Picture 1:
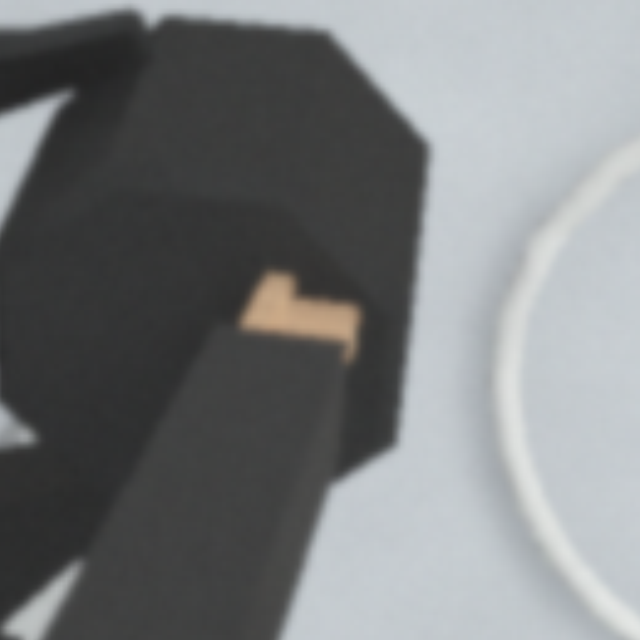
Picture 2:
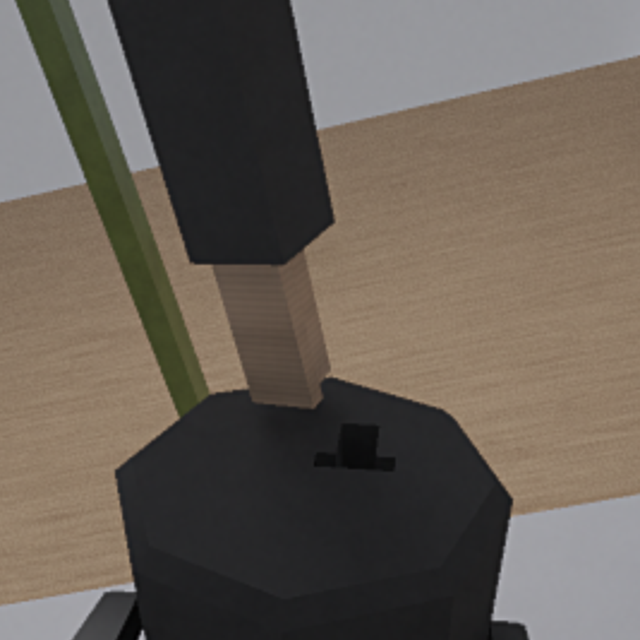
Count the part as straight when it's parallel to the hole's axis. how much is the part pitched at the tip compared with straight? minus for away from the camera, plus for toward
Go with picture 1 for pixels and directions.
-11.0°

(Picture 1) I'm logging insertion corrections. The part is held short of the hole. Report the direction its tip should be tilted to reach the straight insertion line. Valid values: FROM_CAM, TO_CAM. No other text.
TO_CAM

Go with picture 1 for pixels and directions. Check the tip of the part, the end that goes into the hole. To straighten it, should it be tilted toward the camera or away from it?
Toward the camera

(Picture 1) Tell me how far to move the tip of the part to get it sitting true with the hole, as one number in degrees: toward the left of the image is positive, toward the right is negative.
5.2°

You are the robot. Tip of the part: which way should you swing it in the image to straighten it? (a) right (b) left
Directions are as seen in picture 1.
b

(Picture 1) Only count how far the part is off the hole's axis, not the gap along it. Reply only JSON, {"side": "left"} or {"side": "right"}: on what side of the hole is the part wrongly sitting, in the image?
{"side": "right"}

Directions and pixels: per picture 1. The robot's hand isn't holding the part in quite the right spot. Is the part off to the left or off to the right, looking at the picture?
It's off to the right.

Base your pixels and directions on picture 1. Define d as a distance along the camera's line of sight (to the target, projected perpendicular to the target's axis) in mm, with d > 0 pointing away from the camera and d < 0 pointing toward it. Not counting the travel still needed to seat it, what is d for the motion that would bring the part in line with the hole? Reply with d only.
8.2

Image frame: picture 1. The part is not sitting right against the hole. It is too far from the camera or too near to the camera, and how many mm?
Too near to the camera, by 8.2 mm.

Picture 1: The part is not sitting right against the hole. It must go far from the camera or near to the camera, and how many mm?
Far from the camera, by 8.2 mm.

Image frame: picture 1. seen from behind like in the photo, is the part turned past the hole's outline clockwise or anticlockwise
clockwise

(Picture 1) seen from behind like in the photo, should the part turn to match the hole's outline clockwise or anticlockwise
anticlockwise

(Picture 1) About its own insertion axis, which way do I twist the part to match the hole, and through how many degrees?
Counterclockwise, through 21.7 degrees.
